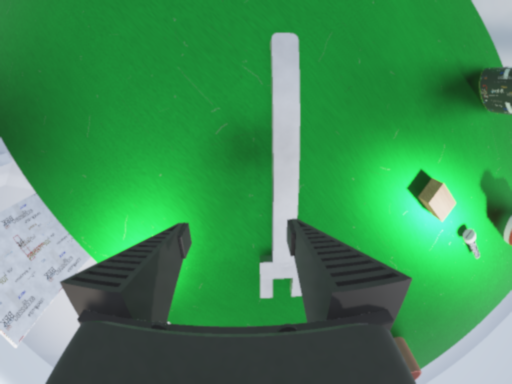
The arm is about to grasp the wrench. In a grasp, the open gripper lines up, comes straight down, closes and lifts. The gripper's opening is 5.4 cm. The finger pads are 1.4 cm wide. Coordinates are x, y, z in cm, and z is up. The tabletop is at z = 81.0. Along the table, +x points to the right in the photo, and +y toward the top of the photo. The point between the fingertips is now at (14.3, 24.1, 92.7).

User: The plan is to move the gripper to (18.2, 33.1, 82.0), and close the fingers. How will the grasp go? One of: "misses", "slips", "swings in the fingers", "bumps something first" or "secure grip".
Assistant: swings in the fingers

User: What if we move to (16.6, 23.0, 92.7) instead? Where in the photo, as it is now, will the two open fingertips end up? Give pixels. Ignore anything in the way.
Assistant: (231, 250) and (323, 246)

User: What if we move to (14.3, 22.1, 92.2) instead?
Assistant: (196, 258) and (283, 256)

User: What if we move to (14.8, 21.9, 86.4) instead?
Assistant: (216, 219) and (280, 217)

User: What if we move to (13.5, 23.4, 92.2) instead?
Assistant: (181, 239) and (271, 237)

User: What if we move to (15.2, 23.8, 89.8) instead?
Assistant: (213, 216) and (294, 213)

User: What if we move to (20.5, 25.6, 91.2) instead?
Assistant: (298, 198) and (378, 194)

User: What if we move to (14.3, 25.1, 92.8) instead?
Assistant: (188, 218) and (287, 215)

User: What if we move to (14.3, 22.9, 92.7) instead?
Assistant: (193, 250) and (285, 248)
